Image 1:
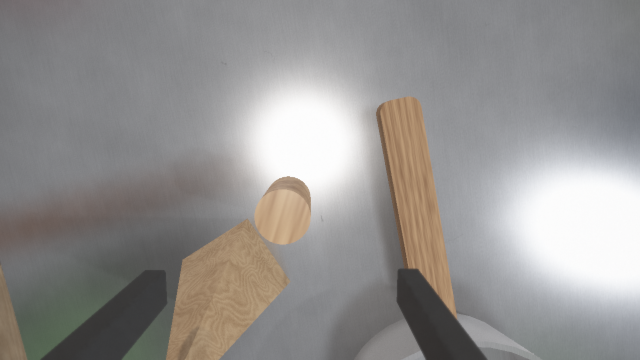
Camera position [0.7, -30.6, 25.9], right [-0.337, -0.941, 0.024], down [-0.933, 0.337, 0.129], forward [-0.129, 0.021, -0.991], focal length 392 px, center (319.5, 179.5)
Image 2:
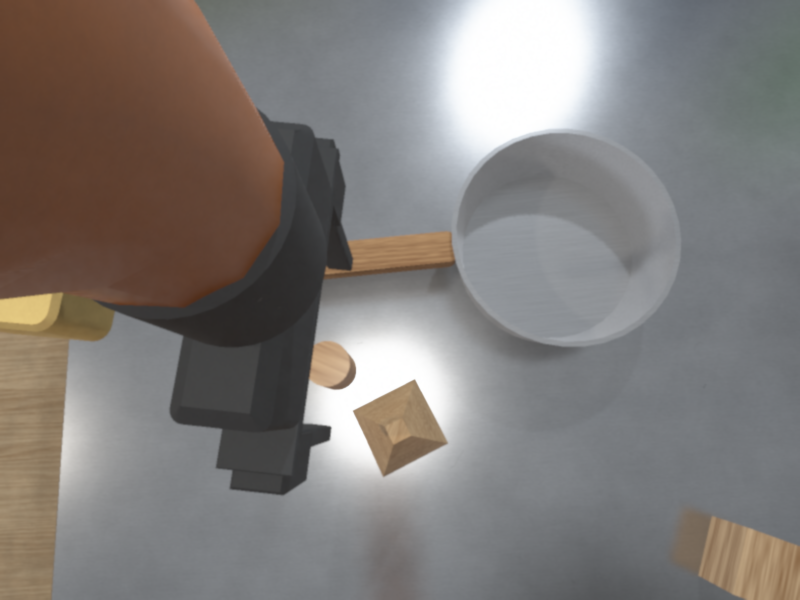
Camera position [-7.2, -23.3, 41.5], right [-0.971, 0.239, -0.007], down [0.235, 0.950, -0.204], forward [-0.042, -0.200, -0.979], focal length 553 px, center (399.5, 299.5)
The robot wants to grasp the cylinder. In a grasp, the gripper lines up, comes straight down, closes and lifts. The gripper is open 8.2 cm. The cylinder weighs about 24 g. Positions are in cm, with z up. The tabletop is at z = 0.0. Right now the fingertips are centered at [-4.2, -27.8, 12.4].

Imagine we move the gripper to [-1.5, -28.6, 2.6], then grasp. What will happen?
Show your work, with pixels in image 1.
Open fingertips: [221, 176] and [359, 176]
Their height above the table: 2.6 cm
Way in: clear.
The fingers overlap it by 3.2 cm from their tips.
They meet a corner or a slope.
That's too steep for friction to hold.
Answer: It slips out as the fingers close.

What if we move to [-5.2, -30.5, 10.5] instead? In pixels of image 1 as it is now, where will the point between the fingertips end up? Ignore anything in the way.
[357, 267]

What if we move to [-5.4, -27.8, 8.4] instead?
[298, 275]

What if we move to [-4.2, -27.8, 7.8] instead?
[289, 247]

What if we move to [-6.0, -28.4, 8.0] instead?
[315, 278]

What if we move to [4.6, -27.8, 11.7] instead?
[195, 48]

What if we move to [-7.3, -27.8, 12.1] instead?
[312, 355]

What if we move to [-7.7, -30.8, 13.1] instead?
[397, 355]

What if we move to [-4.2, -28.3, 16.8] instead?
[290, 349]
